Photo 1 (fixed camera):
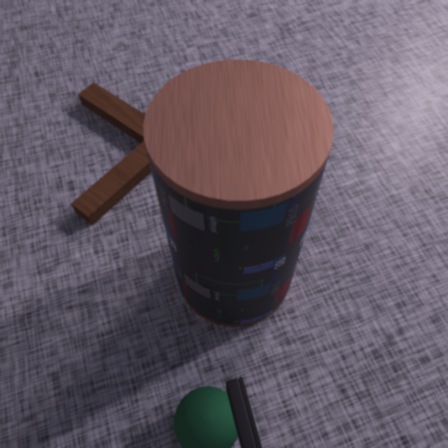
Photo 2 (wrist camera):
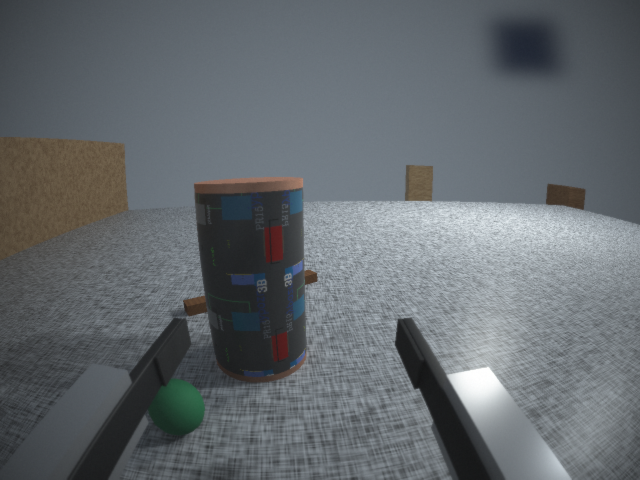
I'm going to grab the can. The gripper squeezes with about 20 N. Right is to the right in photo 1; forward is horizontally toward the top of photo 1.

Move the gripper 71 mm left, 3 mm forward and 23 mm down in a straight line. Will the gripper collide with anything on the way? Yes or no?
No
